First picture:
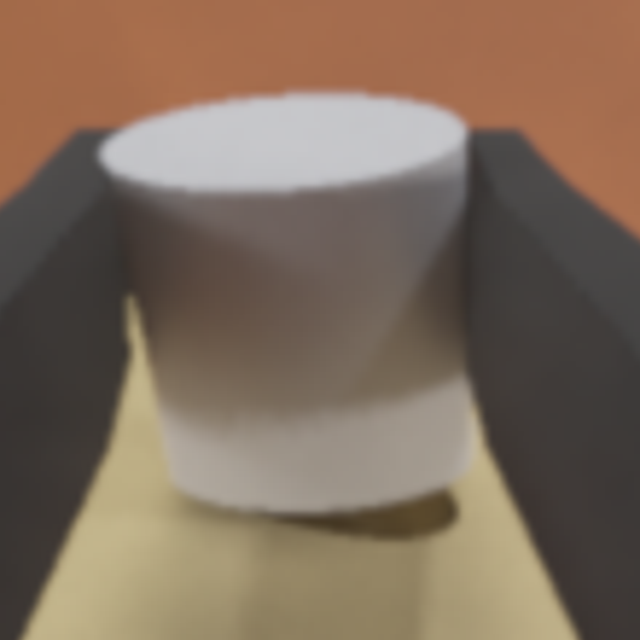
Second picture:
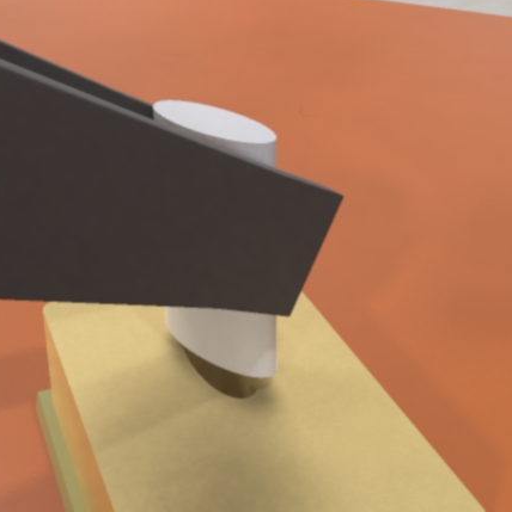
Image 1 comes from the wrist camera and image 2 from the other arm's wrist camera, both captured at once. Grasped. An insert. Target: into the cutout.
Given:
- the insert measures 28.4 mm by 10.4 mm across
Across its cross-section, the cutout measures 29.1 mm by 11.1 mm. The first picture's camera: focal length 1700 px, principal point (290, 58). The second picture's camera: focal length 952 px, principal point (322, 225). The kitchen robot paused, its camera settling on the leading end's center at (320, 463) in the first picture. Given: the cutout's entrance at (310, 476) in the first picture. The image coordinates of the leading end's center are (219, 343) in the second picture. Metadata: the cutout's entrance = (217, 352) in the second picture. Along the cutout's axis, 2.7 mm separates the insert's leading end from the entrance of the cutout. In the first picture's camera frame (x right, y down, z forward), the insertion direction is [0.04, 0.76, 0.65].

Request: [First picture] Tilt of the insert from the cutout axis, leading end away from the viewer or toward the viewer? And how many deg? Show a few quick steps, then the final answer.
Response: If it were straight, the insert would be seen about 36° from end-on
It's seen about 37° from end-on
Its back end leans 37 - 36 = 1° away from the viewer, so its leading end points toward the viewer
Answer: Toward, 1°
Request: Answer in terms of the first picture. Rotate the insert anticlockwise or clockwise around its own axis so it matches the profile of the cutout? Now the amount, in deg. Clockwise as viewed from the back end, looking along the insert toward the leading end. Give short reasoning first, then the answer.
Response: Across its leading end, its midline runs from (174, 471) to (468, 456)
Matched to the cutout, that would run from (185, 430) to (463, 498)
So it's rolled about 20° anticlockwise
Answer: Clockwise, 20°
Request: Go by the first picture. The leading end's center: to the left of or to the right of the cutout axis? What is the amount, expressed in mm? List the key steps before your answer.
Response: Leading end at (320, 463), cutout at (310, 476)
Gap along the axis ≈ 2.7 mm
Pushed straight in, it lands at (321, 480)
Its miss has a component of 11.2 px to the right
Scale that way ≈ 10.62 px/mm
Offset = 11.2 / 10.62 = 1.1 mm
Answer: Right, 1.1 mm
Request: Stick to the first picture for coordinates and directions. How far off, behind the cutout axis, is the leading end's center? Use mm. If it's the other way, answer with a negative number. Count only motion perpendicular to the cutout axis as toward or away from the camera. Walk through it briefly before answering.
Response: The first picture: leading end at (320, 463), cutout at (310, 476)
The second picture: leading end at (219, 343), cutout at (217, 352)
Let g be the gap along the axis, d the offset away from the first picture's camera, and s the offset to the right in the first picture
s ≈ 1.1 mm
In the first picture it looks 1.1 mm out along the axis: 0.58 g + 0.81 d = 1.1
In the second picture it looks 1.6 mm out along the axis: 0.83 g + 0.36 d - 0.43 s = 1.6
Solving: g = 2.8 mm, d = -0.6 mm
Answer: -0.6
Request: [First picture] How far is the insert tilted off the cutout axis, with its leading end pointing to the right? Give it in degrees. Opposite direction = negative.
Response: 3
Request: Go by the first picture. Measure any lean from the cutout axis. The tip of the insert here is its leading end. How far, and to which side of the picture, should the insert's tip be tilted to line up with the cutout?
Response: 3° to the left
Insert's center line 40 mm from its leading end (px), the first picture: (283, 149)
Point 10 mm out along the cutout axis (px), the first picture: (306, 410)
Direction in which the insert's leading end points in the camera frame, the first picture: [0.08, 0.76, 0.64]
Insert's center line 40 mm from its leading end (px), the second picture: (212, 125)
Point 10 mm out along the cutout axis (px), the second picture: (217, 304)
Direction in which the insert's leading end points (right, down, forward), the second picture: [-0.02, 0.92, 0.40]
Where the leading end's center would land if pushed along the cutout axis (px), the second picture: (219, 355)
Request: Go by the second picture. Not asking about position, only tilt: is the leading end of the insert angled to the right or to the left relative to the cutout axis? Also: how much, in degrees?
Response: Right, 1°
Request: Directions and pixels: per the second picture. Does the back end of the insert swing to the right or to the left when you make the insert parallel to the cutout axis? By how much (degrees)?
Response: Right, 1°
